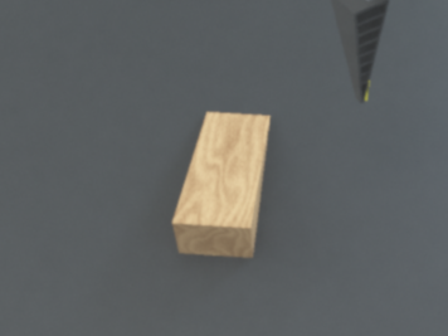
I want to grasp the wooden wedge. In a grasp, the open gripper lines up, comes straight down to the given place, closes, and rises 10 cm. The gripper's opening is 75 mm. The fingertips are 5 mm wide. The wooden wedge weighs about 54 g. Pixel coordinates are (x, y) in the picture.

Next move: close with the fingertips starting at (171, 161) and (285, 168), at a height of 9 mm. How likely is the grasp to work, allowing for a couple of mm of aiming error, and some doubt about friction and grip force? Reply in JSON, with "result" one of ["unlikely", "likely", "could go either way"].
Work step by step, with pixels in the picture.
Way in: clear.
The fingers overlap it by 8 mm from their tips.
Width at the pads: 43 mm
Once gripped, the pads press on it head-on.
Weight: about 54 g
Center of mass: (223, 189), 22 mm horizontally from the middle of where it's gripped
The pads can hold that.
Answer: {"result": "likely"}
